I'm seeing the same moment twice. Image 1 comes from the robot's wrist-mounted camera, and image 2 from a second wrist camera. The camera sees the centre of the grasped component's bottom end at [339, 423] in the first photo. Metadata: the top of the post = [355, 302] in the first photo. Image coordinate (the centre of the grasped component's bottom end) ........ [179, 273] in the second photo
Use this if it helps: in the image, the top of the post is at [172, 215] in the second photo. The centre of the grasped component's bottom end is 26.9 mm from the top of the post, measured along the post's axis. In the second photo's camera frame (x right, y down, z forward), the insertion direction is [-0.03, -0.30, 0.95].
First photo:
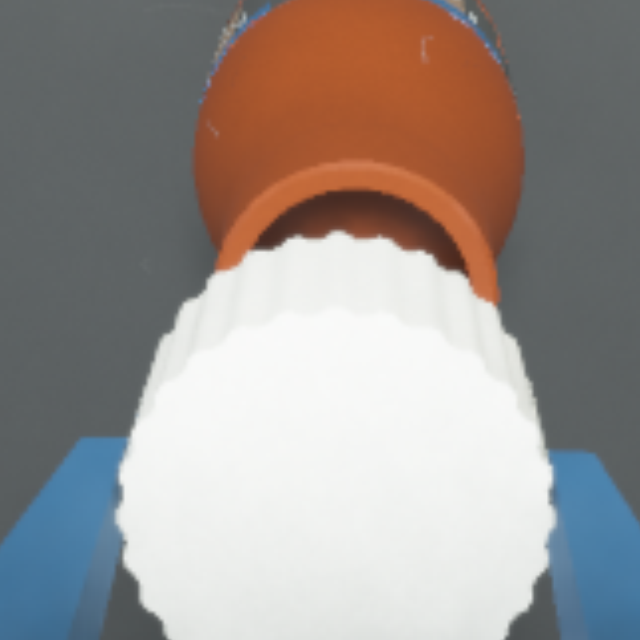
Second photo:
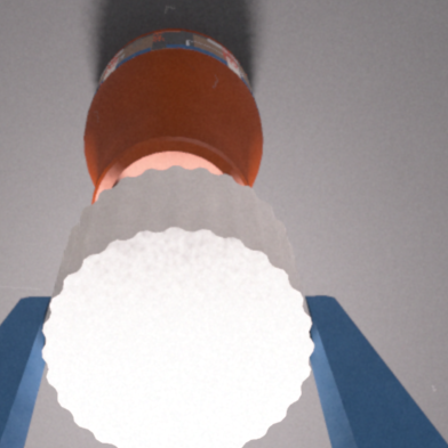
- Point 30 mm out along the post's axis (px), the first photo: [352, 427]
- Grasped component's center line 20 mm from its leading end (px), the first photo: [336, 514]
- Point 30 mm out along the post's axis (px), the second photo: [170, 288]
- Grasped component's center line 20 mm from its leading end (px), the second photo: [178, 347]
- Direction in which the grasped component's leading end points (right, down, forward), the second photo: [-0.03, -0.36, 0.93]
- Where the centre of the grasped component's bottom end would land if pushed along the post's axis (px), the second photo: [179, 209]
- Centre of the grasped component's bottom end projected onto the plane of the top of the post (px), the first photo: [343, 312]
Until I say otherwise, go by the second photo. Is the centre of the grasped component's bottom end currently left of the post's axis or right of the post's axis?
Right
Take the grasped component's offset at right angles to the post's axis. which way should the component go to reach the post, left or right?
left
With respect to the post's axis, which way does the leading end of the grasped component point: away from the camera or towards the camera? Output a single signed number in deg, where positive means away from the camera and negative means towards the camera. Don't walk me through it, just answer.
-3
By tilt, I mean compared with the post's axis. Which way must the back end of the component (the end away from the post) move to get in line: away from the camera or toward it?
Toward it
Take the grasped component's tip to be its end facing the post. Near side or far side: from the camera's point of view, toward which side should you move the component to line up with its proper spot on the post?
Far side
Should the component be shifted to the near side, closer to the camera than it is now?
No
